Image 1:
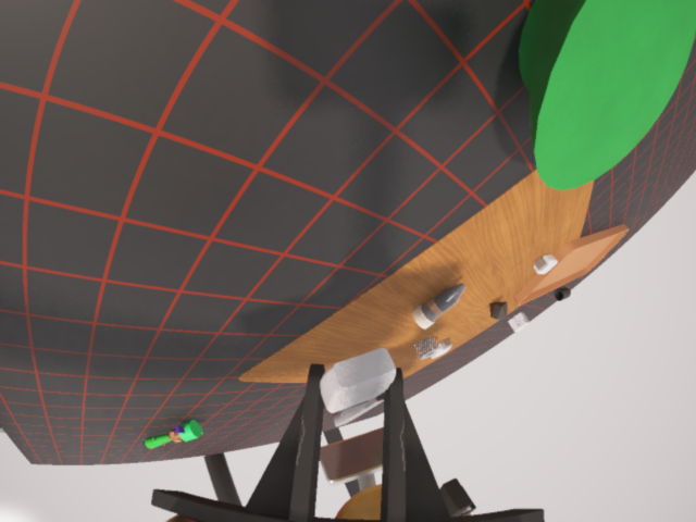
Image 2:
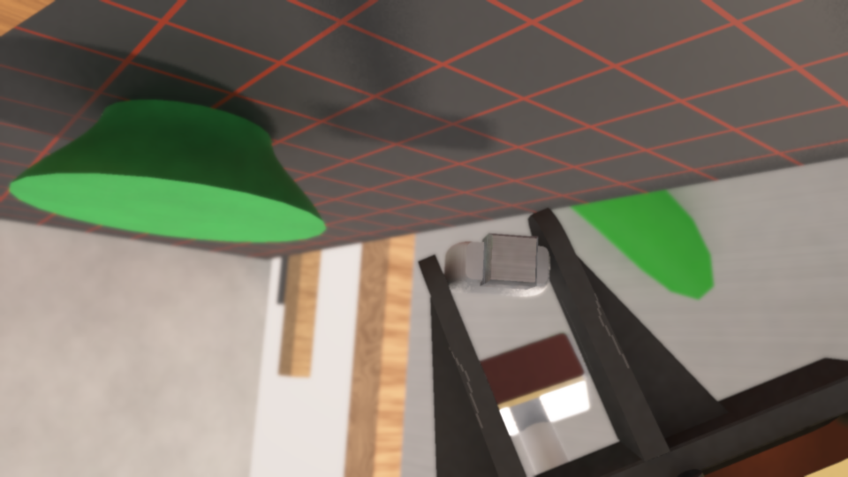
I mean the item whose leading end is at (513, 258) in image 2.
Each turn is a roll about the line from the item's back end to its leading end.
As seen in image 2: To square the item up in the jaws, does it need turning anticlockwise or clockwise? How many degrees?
anticlockwise, 26 degrees
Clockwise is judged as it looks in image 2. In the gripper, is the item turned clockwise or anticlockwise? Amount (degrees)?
clockwise, 26 degrees
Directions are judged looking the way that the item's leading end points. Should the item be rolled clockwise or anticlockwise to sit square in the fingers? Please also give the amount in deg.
clockwise, 26 degrees
